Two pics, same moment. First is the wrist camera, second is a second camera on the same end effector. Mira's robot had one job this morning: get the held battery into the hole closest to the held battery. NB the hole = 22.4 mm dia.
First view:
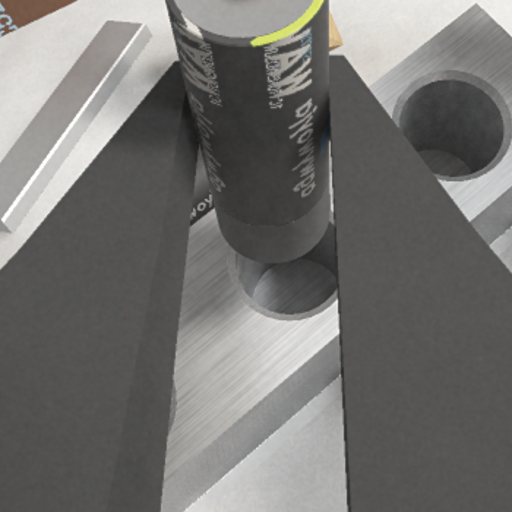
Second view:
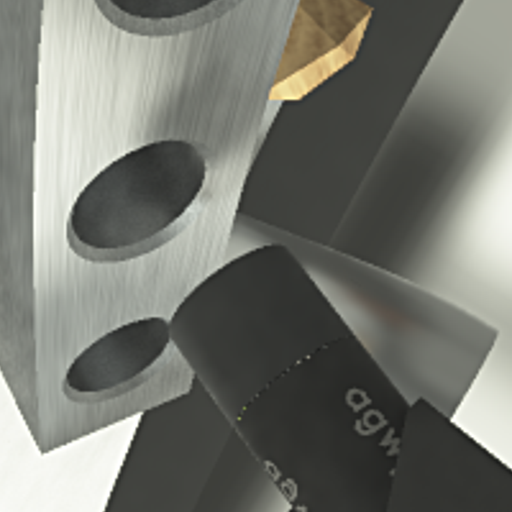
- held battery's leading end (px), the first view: [273, 211]
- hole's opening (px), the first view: [290, 256]
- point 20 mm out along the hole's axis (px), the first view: [285, 228]
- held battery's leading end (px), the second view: [228, 292]
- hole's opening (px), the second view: [144, 204]
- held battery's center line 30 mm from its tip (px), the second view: [356, 462]
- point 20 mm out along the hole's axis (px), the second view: [207, 306]
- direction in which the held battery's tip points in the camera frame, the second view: [-0.62, -0.76, 0.17]
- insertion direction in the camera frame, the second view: [-0.59, -0.75, 0.29]
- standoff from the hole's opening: 1.88 cm
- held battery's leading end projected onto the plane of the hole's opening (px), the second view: [169, 199]
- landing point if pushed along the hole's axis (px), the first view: [279, 238]
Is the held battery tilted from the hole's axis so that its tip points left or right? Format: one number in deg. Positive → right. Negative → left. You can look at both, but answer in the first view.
-2
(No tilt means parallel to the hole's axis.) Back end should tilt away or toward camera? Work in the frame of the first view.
toward
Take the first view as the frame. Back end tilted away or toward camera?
away
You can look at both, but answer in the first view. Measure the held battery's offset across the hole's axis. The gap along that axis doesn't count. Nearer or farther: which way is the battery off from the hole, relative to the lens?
Farther
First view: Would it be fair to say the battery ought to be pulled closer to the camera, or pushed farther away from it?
pulled
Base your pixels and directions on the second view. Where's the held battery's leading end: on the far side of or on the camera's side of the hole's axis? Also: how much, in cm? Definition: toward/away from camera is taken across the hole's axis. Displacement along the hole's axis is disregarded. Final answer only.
far side, 0.25 cm
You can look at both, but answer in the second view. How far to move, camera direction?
2.5 mm toward the camera.
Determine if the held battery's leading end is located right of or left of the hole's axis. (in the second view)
right
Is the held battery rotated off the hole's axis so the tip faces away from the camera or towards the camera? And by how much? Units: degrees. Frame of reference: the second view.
towards, 7°
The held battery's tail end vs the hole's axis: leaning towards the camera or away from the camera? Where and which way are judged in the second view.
away
